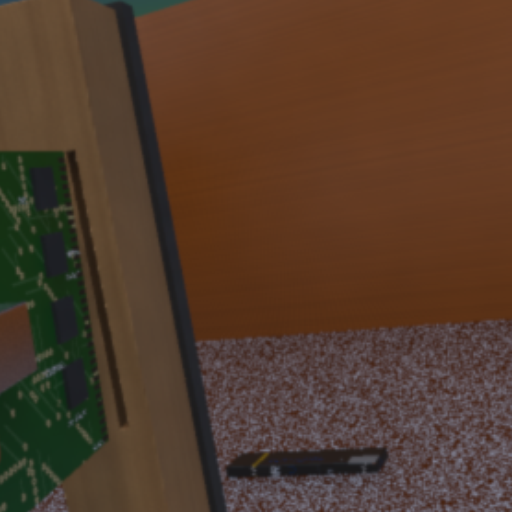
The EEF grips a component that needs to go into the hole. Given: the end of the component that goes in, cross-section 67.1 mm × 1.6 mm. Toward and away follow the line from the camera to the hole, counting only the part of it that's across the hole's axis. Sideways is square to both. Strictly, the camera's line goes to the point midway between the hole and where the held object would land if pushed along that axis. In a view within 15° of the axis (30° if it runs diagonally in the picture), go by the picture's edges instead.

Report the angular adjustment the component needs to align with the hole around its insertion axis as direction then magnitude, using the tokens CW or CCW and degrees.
CCW 2
